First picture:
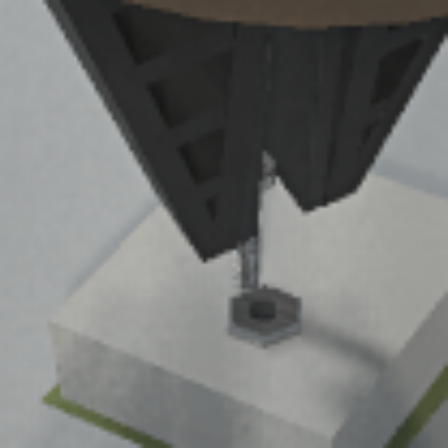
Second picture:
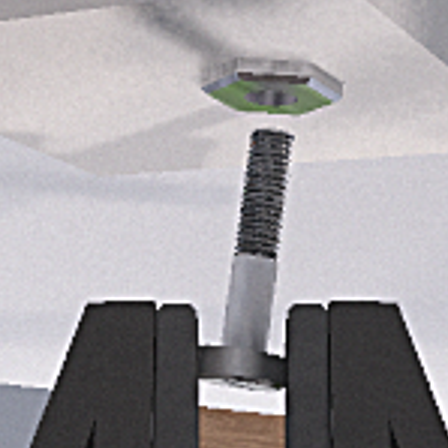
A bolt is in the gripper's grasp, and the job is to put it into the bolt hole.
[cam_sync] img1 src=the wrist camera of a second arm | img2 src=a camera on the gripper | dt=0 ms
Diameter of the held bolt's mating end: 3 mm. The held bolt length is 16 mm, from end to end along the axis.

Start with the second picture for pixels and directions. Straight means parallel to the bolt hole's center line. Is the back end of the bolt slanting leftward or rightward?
It slants leftward.
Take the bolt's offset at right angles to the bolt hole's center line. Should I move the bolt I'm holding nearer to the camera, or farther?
I should move it nearer.
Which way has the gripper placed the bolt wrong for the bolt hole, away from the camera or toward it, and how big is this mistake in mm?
Away from the camera, 3.3 mm.
